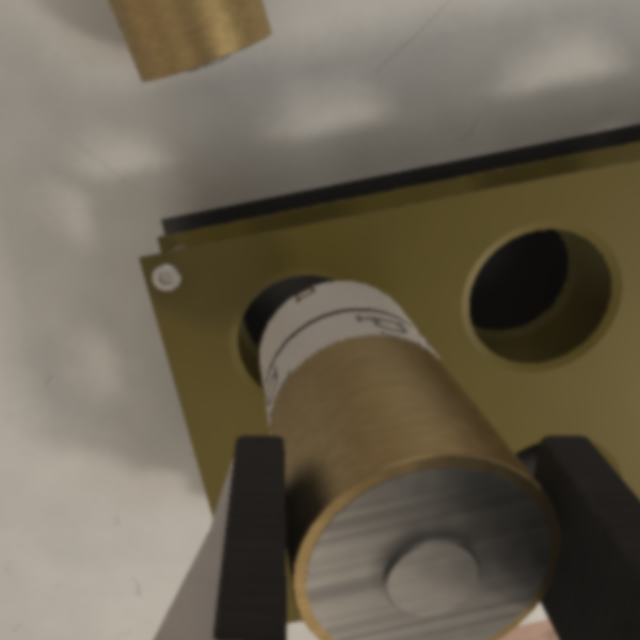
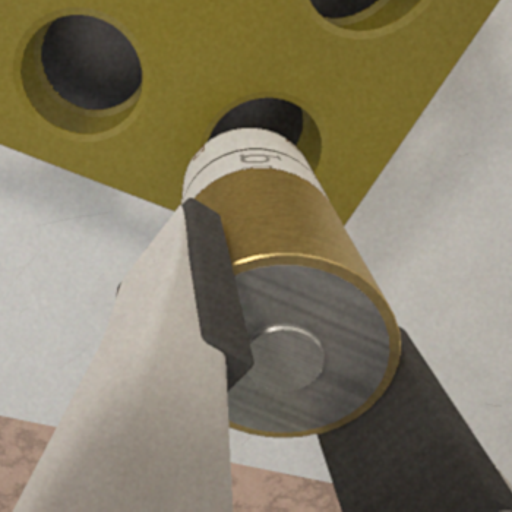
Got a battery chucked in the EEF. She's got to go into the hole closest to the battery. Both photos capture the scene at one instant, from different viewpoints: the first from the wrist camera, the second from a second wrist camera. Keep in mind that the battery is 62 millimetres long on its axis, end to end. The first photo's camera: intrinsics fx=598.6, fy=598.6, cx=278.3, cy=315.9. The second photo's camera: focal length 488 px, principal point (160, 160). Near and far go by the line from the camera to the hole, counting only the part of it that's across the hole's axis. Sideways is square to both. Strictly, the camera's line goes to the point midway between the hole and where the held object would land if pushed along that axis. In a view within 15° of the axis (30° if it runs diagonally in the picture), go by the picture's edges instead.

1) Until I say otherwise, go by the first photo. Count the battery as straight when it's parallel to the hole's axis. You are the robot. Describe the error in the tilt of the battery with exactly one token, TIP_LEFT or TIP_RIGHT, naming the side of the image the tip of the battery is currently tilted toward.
TIP_LEFT
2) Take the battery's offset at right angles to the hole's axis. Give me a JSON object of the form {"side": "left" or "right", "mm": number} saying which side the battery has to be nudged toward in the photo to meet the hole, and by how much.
{"side": "left", "mm": 6}
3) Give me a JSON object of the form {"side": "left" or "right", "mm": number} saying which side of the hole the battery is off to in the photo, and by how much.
{"side": "right", "mm": 6}
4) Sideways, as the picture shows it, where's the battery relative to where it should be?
Too far right
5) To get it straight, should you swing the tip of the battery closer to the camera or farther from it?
farther
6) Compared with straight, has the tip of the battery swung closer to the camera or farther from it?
closer
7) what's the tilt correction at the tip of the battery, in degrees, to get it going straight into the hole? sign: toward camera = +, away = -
-3°
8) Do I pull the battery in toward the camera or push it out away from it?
Push it out away from the camera, 4 mm.
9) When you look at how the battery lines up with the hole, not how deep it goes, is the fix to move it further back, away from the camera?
Yes
